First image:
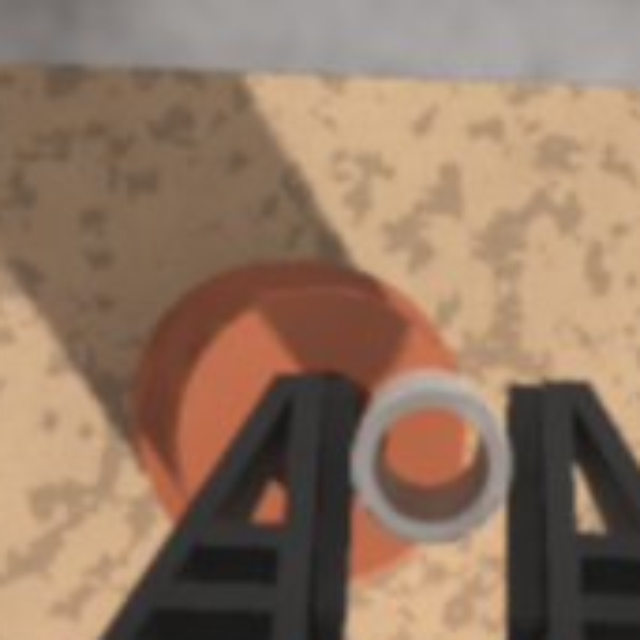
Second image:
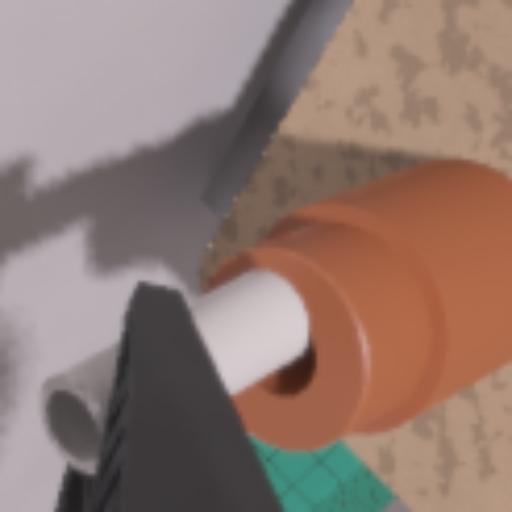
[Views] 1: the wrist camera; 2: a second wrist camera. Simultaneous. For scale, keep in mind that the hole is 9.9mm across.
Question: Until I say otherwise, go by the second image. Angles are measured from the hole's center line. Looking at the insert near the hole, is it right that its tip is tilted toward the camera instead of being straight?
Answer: Yes
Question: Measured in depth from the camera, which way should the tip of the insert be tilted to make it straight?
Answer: Away from the camera
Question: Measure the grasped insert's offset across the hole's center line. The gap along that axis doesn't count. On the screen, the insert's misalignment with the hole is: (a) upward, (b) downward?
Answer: (a) upward
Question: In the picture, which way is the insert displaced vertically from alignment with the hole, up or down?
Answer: Up
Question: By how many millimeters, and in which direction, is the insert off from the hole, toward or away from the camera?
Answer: 6.1 mm toward the camera
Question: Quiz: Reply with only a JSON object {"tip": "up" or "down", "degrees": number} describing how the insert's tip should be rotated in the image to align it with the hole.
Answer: {"tip": "down", "degrees": 4}
